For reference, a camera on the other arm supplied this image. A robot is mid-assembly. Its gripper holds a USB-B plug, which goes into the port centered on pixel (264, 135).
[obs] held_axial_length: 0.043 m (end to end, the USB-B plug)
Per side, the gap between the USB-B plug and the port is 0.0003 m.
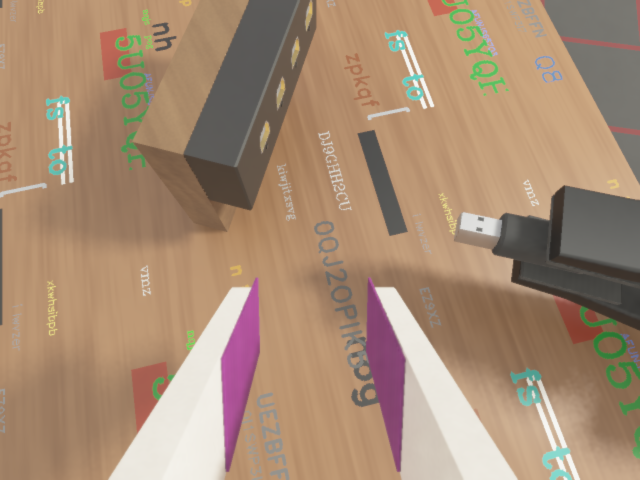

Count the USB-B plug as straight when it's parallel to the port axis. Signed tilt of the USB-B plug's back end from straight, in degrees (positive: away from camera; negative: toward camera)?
-4.2°

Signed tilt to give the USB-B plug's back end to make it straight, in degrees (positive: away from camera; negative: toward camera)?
+4.2°

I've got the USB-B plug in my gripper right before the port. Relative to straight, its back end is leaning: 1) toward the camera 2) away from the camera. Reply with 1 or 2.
1

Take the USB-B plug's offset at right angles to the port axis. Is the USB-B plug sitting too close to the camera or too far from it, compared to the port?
Too close

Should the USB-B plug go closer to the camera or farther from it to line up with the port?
Farther

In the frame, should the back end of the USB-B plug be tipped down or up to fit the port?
down

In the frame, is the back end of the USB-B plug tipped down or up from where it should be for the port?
up

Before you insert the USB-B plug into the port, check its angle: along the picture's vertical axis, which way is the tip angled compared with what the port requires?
Down

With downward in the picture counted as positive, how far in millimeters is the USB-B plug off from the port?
+12.8 mm

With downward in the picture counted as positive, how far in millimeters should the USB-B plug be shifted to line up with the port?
-12.8 mm
